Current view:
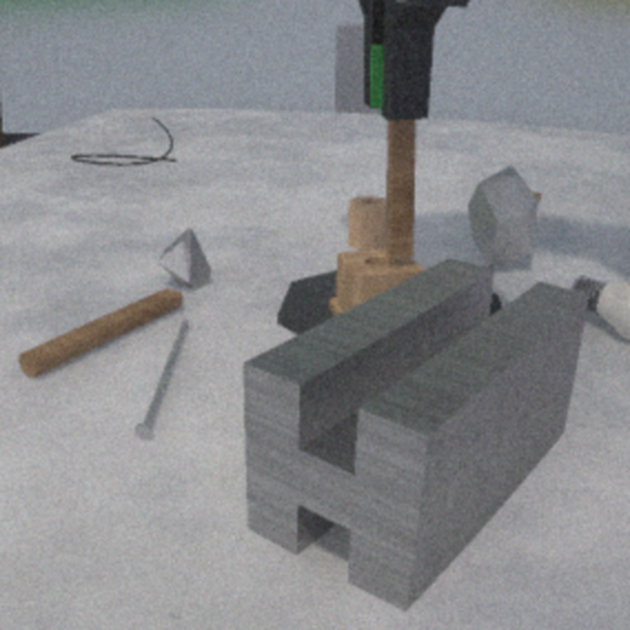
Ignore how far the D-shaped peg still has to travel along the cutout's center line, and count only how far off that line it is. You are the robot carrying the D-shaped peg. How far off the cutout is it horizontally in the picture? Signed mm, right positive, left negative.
+6.0 mm
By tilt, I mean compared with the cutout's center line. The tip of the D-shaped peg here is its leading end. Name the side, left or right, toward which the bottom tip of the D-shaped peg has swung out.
right
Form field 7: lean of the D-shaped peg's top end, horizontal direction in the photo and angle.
Left, 2°
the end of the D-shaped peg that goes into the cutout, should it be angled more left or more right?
left
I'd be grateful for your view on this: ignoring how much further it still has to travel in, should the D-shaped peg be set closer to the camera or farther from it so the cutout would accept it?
farther
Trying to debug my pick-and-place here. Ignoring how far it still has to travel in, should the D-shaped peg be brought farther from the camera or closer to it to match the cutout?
Farther
